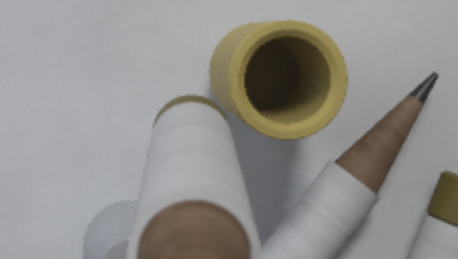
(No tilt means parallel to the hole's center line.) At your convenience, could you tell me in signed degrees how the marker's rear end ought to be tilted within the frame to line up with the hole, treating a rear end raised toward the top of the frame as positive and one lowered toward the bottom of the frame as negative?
+4°

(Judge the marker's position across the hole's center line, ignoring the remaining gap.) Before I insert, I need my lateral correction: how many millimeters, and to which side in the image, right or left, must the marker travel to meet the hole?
23.2 mm, right

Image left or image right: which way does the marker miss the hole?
Image left

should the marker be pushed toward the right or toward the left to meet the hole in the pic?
toward the right

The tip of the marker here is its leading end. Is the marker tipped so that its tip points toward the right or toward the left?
Its tip points toward the right.

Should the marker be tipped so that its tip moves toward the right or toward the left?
Its tip should move toward the left.

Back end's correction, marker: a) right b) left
a

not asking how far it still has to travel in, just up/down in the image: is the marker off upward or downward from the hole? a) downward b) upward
a

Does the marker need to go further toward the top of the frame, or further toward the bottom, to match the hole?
Further toward the top

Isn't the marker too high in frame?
No
